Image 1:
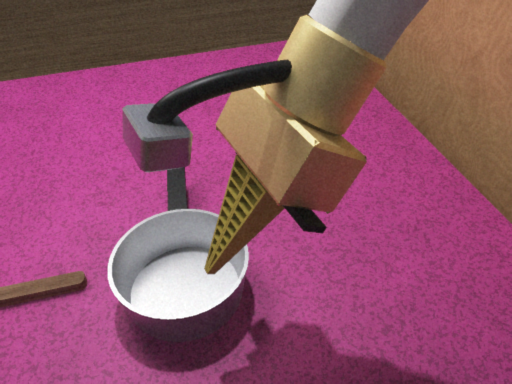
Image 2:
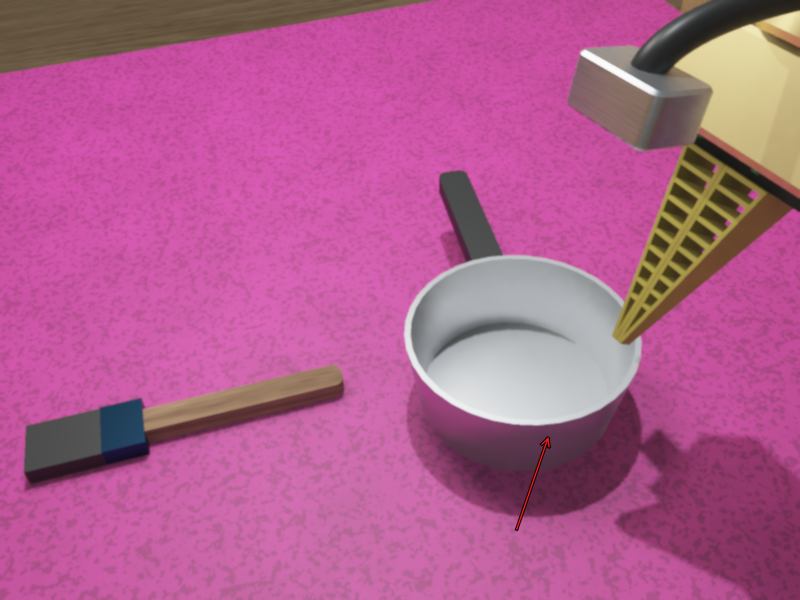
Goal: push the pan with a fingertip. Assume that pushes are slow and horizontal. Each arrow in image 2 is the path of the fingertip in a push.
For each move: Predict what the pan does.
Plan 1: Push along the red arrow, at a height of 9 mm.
It slides, and turns counterclockwise by about 30° (seen from above).
